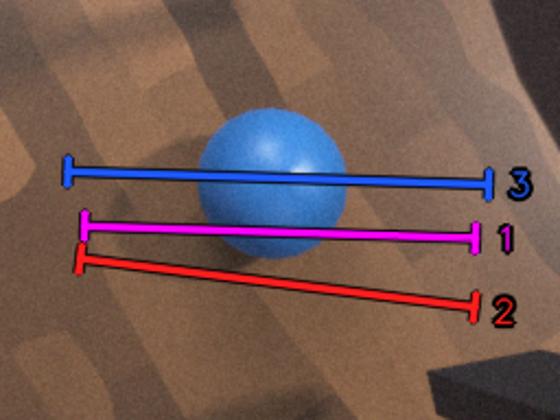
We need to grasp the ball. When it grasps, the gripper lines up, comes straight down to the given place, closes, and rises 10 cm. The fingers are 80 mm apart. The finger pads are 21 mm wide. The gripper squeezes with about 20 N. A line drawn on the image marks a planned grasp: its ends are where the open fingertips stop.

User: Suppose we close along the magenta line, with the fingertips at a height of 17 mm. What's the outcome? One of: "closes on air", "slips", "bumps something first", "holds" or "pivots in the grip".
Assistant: holds
